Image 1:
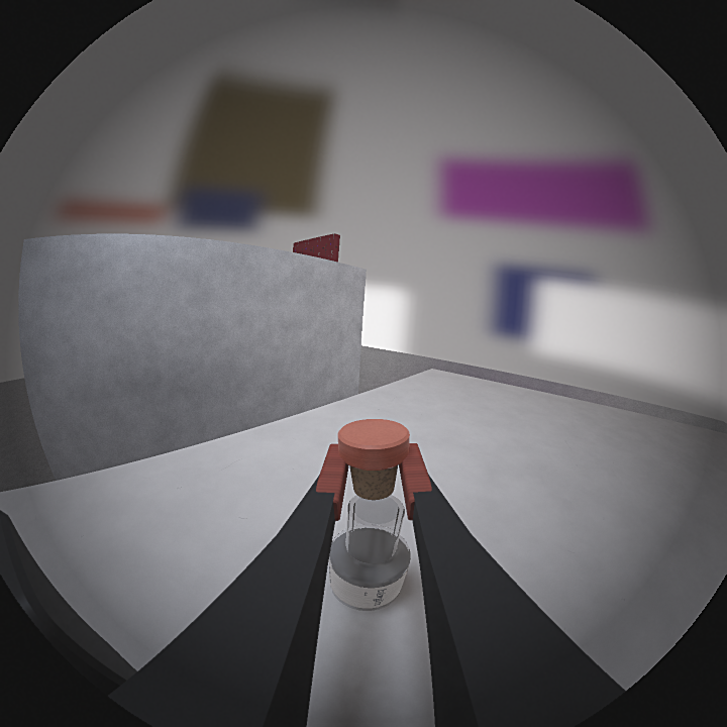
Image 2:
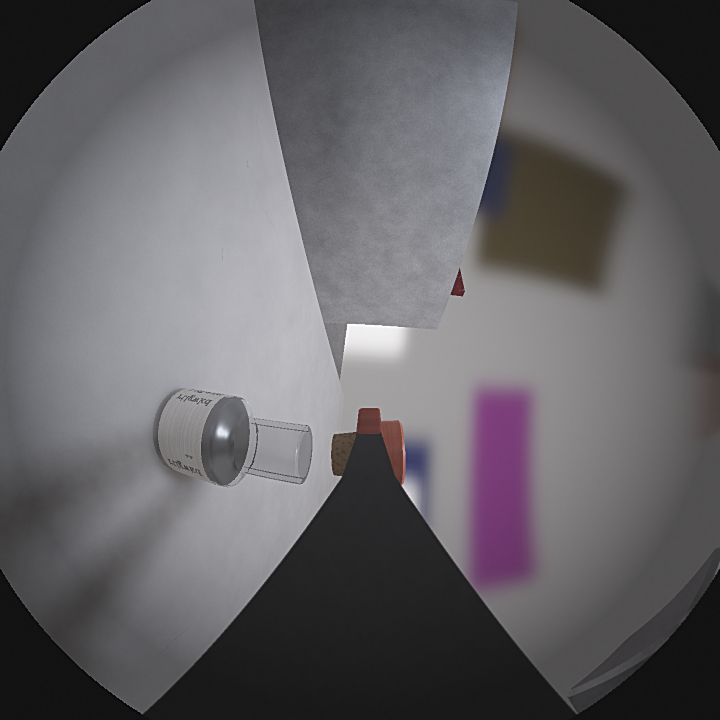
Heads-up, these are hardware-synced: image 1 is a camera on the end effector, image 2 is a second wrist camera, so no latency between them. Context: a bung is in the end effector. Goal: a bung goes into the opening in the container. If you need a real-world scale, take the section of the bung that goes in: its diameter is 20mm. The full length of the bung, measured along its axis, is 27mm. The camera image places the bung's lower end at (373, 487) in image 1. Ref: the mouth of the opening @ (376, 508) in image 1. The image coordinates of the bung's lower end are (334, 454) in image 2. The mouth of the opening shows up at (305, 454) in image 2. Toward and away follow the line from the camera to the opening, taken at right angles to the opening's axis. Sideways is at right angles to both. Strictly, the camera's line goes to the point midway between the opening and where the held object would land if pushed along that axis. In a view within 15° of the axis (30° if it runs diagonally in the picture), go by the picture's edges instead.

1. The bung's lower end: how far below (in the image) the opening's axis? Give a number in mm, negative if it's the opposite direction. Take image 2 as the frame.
-1.6
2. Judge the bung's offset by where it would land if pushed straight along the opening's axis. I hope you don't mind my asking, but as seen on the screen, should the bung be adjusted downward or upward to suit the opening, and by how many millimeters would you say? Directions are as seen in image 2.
Downward, 1.6 mm
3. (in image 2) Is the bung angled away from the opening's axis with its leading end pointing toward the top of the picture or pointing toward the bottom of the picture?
Down
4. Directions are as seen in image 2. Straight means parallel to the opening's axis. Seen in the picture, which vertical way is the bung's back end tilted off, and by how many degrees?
Up, 5.8°
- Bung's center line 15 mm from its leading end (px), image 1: (373, 458)
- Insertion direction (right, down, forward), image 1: [-0.07, 0.98, 0.20]
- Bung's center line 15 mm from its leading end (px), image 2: (370, 454)
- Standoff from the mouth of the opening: 12.7 mm
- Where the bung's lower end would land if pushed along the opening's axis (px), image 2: (304, 451)
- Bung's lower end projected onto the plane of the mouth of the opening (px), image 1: (371, 508)
